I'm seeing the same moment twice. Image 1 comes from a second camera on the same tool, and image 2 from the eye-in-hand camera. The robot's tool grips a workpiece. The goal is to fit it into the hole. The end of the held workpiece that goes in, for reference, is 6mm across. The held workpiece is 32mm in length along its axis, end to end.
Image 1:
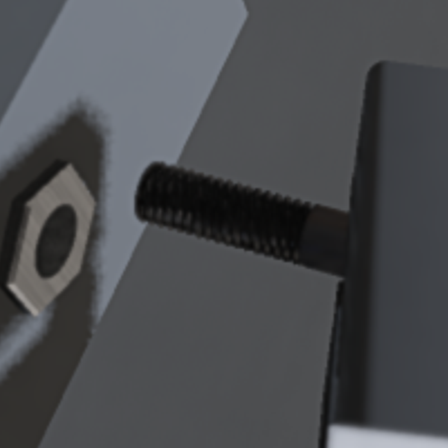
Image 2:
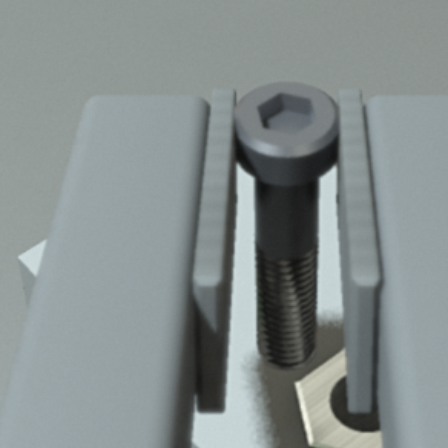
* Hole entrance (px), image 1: x=56, y=241
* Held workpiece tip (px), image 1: x=147, y=190
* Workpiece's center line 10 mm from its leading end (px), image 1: x=247, y=218
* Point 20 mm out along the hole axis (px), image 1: x=244, y=299
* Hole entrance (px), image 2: x=366, y=401
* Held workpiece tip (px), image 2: x=286, y=347
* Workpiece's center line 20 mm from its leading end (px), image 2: x=286, y=207
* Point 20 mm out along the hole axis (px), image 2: x=374, y=279
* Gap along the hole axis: 9 mm
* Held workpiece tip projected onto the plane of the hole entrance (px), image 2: x=286, y=401
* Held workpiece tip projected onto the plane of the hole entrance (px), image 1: x=59, y=164
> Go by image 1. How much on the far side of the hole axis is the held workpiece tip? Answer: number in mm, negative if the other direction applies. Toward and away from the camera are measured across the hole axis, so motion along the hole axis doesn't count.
-4
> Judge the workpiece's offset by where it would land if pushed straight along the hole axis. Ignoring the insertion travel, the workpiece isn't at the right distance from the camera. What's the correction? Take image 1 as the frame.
Move it farther from the camera.
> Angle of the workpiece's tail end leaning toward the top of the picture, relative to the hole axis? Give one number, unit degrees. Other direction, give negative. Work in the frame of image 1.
1
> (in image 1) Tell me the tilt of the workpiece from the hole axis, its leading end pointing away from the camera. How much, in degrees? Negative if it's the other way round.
-2
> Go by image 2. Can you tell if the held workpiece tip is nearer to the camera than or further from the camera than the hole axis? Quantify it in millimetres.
0 mm
